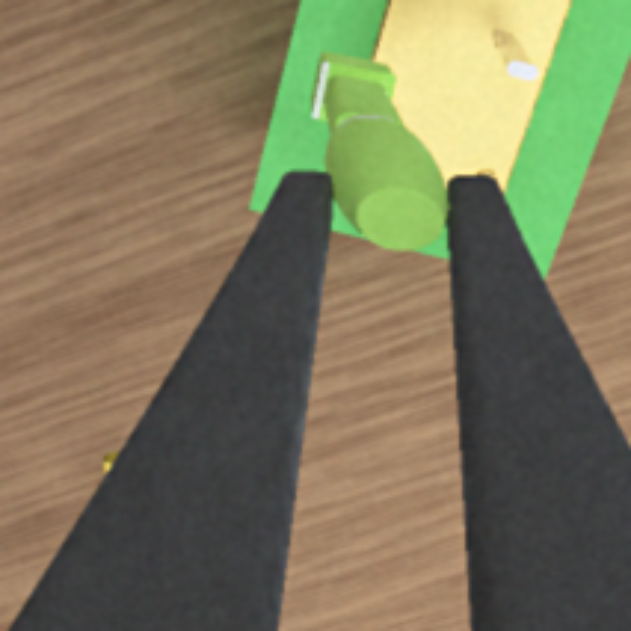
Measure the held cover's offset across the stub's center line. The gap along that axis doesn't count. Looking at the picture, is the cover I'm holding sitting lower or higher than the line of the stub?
lower

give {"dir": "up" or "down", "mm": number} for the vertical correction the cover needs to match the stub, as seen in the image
{"dir": "up", "mm": 1.8}

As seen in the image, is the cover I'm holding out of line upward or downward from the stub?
downward

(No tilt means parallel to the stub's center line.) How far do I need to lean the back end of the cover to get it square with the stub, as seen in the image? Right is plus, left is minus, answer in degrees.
-5°

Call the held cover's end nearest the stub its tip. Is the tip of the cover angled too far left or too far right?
Too far left

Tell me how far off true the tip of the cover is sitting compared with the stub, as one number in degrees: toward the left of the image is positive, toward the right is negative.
5°

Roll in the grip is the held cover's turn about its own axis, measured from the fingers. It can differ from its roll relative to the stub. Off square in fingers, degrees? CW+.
+11°

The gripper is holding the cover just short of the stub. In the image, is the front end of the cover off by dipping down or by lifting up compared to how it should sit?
down

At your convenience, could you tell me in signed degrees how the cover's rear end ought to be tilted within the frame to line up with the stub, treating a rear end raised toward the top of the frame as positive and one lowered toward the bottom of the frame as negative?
-4°

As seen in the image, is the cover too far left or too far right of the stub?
Too far left

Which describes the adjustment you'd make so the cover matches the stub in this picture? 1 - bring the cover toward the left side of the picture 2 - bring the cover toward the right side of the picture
2
